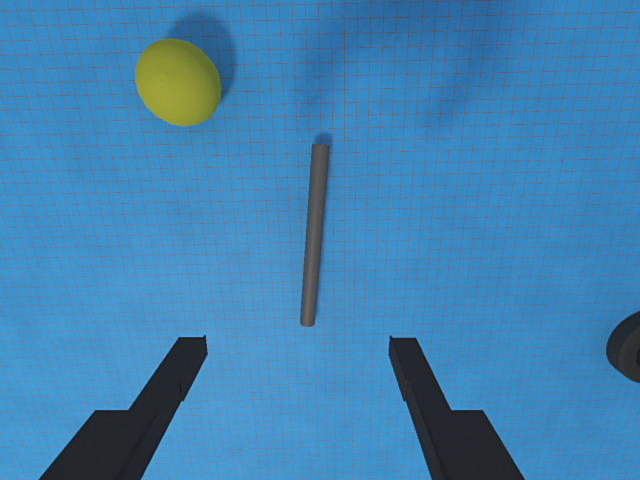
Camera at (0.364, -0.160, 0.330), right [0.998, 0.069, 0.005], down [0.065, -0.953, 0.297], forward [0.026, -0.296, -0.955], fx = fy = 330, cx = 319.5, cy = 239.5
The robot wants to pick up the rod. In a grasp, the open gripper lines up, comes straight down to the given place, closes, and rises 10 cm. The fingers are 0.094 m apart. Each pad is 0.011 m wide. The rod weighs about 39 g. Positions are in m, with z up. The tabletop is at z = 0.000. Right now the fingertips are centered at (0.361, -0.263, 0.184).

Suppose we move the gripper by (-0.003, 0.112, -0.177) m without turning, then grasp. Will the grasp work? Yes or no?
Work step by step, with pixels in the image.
Open fingertips: (261, 126) and (362, 127)
Their height above the table: 0.007 m
Way in: clear.
Between the pads: nothing. They close 0.009 m to the side of it.
Answer: No

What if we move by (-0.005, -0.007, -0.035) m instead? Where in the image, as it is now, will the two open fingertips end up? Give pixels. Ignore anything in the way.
(217, 319) and (367, 319)

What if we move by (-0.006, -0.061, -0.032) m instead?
(216, 394) and (358, 394)

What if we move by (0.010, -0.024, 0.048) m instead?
(194, 470) and (429, 470)

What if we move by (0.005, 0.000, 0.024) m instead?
(201, 377) and (411, 377)

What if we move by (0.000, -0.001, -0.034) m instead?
(224, 312) and (377, 312)

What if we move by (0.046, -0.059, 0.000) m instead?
(291, 437) and (455, 437)

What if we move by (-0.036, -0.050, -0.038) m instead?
(174, 371) and (314, 371)

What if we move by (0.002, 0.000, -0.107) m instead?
(251, 267) and (364, 267)
